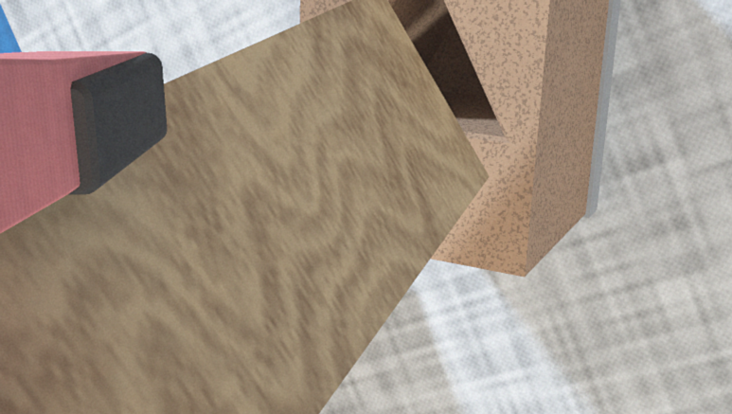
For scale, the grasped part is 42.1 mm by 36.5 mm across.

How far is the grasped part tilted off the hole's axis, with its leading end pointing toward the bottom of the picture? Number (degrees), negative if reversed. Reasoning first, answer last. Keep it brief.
Leading end at (388, 110)
50 mm back along its center line: (280, 196)
If it were straight, that would be at (250, 158)
The difference has a component of 45.6 px toward the bottom of the picture
At about 6.52 px/mm, that's 45.6 / 6.52 = 7.0 mm
Its rear end leans asin(7.0 / 50) = 8° that way, so its leading end points toward the top of the picture
Answer: -8
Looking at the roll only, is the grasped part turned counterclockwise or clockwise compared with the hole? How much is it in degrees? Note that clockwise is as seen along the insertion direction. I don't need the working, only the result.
3° counterclockwise
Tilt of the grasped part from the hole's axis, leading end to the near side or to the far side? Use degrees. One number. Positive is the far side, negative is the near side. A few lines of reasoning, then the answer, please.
If it were straight, the grasped part would be seen about 27° from end-on
It's seen about 25° from end-on
Its rear end leans 27 - 25 = 2° to the near side, so its leading end points to the far side
Answer: 2
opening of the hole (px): (415, 70)
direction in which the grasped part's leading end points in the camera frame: [0.32, -0.38, 0.87]
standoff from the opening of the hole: 19.0 mm
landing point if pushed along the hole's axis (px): (425, 97)
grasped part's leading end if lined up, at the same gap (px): (377, 80)
